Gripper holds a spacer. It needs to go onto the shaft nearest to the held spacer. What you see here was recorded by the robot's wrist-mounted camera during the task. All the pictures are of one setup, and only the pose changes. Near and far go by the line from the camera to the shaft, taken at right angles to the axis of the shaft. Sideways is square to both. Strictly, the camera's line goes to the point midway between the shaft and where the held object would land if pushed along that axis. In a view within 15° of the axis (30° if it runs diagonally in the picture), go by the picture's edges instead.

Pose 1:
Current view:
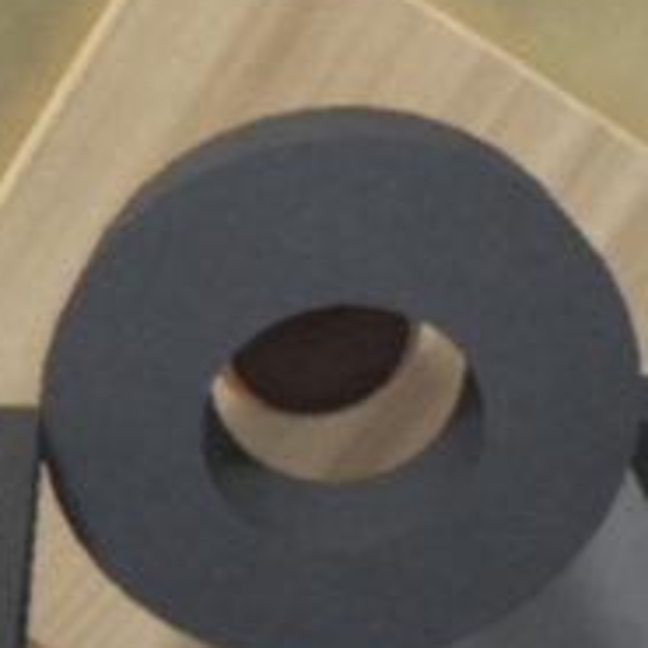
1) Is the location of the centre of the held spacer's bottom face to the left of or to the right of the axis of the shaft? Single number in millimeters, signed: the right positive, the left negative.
0.9
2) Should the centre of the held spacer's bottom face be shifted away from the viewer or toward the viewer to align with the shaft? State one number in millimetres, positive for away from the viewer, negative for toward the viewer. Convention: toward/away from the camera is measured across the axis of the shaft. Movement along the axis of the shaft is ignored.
-0.7
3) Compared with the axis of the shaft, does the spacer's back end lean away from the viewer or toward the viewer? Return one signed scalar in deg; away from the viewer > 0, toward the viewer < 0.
-9

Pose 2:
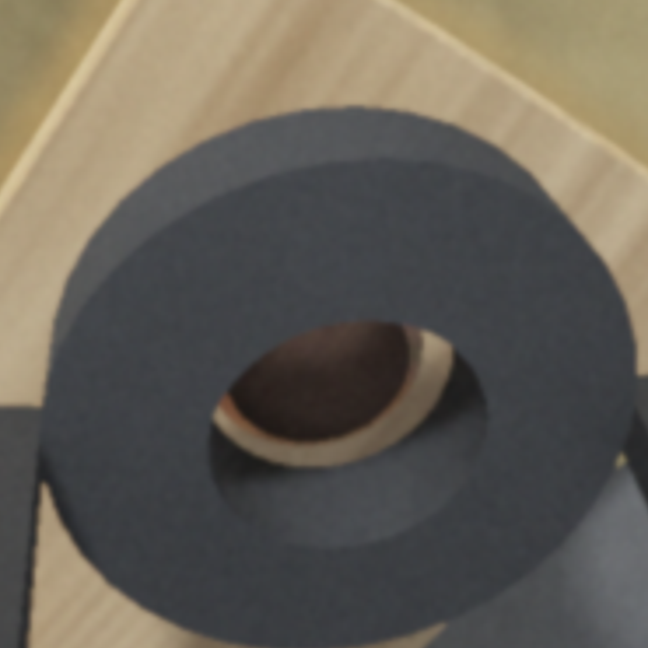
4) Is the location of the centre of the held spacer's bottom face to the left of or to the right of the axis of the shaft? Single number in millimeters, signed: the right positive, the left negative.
1.1
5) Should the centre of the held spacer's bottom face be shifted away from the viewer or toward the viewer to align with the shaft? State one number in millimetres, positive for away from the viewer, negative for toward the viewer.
2.0
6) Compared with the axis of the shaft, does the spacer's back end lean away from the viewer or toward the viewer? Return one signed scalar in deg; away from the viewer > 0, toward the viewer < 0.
0

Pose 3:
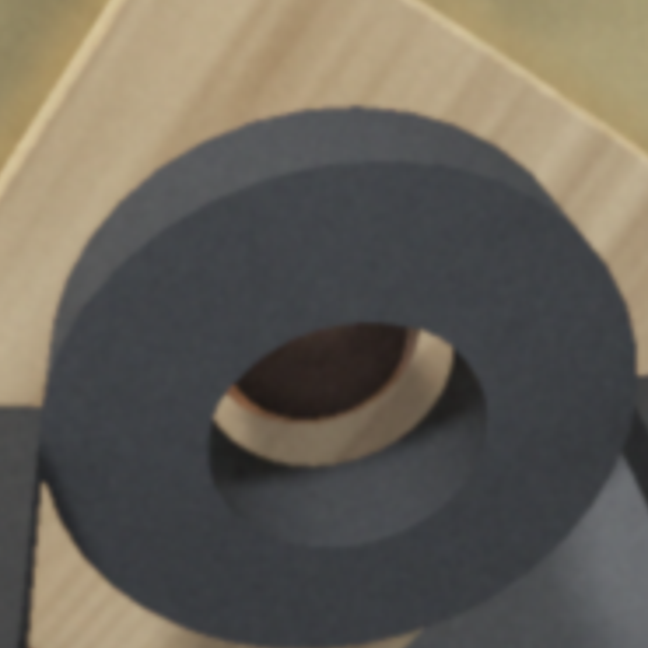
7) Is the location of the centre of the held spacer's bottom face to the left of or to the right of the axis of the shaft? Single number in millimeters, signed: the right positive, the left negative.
0.7
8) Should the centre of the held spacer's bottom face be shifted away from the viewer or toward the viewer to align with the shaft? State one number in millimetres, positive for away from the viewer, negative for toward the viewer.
0.5
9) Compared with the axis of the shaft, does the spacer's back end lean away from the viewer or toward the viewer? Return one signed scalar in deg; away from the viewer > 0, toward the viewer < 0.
0

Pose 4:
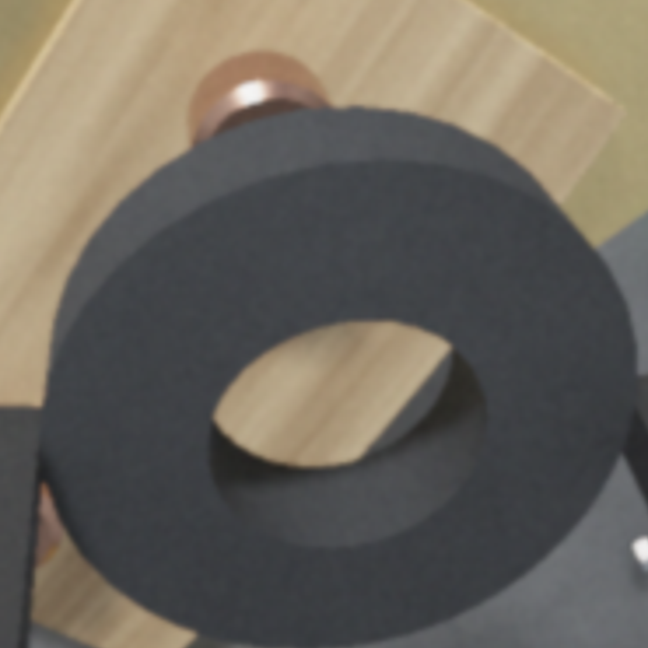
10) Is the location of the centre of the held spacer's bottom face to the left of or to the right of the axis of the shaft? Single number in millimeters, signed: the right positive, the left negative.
-0.5
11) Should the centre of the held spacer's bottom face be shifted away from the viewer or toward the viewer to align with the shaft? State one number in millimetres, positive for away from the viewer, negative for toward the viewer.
0.0
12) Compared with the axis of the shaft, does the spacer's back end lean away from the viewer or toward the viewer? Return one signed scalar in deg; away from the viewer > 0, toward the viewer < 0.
0

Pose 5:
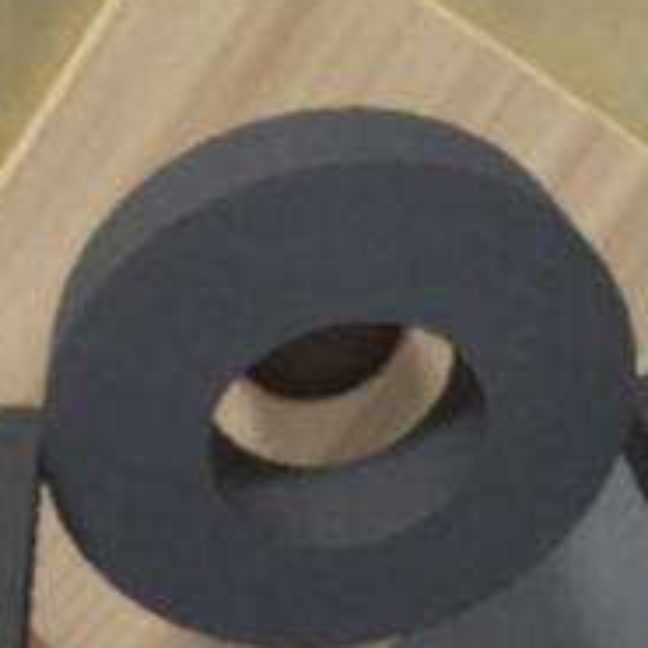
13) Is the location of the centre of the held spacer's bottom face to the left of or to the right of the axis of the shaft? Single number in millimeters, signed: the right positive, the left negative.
0.0
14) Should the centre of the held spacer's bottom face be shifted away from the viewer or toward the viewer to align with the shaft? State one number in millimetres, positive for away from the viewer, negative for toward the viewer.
0.0
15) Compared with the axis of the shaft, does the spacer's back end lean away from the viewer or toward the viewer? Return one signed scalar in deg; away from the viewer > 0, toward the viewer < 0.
0

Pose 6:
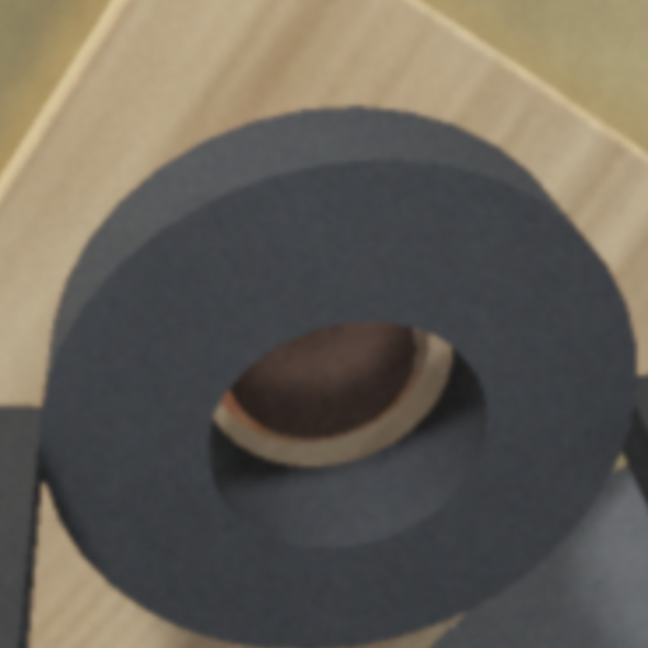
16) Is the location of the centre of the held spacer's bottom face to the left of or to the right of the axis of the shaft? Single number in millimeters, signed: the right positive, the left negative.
0.5
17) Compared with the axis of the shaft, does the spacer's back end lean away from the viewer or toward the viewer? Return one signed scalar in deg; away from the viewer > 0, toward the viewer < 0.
0

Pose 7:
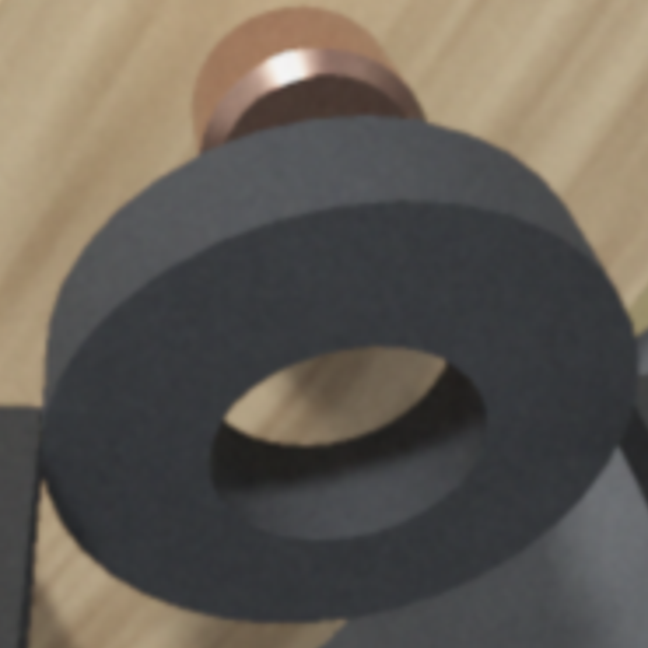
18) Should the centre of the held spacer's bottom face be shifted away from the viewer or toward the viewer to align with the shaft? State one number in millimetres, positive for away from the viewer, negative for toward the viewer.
-19.3
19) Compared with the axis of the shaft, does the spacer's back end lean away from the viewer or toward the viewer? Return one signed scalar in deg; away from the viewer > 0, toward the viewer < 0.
9

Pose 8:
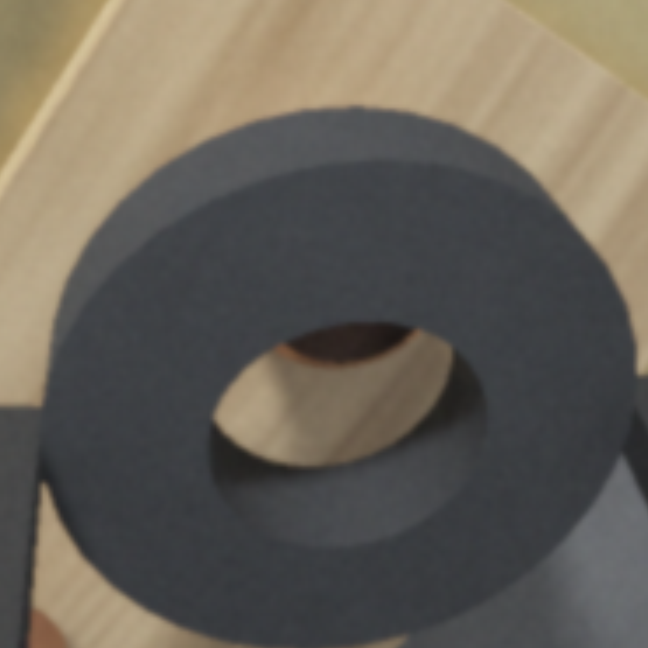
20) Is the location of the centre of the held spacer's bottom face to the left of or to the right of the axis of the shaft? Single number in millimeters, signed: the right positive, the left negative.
-5.6
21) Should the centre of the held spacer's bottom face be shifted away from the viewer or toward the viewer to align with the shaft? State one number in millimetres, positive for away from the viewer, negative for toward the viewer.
-3.7
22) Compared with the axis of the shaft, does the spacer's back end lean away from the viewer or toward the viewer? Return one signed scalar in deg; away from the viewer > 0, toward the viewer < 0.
1
